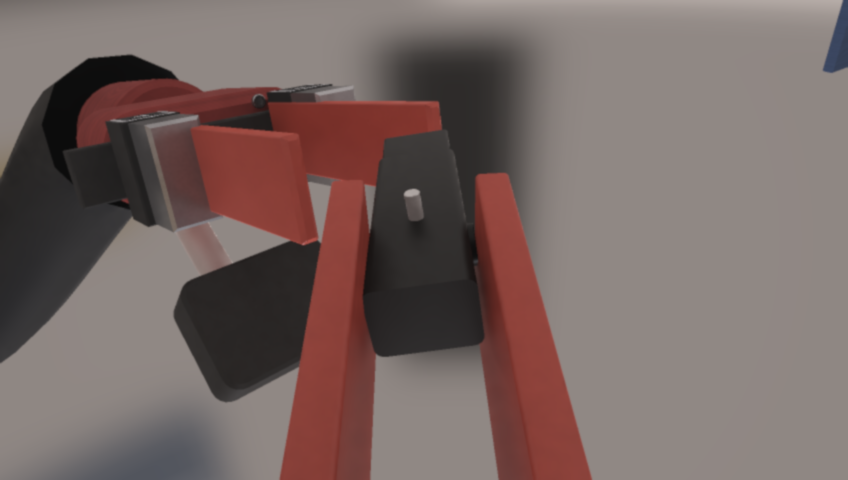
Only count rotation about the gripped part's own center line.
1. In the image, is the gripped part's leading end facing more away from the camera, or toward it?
Away
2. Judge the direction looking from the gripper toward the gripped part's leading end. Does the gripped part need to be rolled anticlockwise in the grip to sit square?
No
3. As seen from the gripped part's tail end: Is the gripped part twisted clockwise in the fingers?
No
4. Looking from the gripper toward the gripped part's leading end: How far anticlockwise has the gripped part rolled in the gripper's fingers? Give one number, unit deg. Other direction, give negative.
+6.7
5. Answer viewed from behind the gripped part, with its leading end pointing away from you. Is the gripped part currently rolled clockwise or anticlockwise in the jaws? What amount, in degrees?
6.7° anticlockwise
